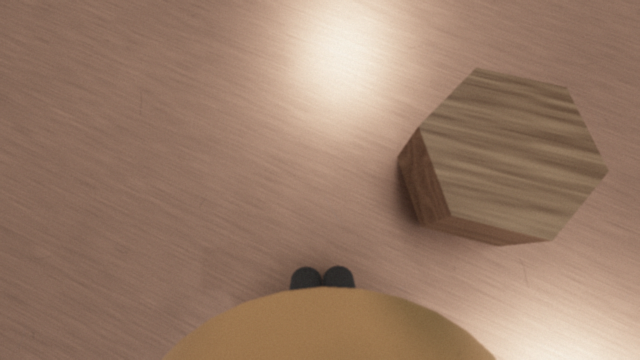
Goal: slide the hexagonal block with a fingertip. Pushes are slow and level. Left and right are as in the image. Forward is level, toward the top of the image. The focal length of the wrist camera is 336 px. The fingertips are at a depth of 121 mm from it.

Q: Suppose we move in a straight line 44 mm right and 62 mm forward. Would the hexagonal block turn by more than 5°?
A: Yes

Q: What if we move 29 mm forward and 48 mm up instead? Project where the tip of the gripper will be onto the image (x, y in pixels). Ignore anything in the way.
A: [322, 165]

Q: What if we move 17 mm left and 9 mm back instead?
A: [275, 306]

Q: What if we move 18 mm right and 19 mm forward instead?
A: [369, 227]

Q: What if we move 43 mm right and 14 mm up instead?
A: [456, 283]

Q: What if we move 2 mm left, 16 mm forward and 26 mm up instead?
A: [317, 228]
